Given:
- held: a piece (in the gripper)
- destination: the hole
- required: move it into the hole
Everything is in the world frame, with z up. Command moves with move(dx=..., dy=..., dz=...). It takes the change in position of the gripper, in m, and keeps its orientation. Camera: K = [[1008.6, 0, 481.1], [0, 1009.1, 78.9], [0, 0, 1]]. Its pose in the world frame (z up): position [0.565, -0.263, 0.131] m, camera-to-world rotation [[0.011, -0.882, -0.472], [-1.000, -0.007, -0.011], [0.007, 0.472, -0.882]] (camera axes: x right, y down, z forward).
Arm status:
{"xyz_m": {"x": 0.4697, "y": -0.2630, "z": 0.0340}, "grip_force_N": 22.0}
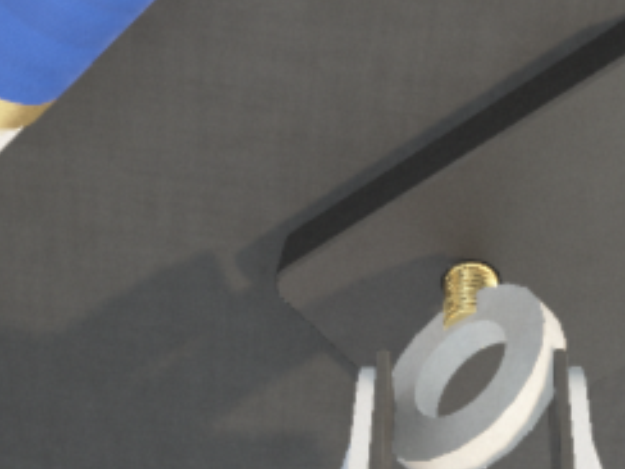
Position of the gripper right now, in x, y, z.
{"x": 0.4697, "y": -0.2630, "z": 0.0340}
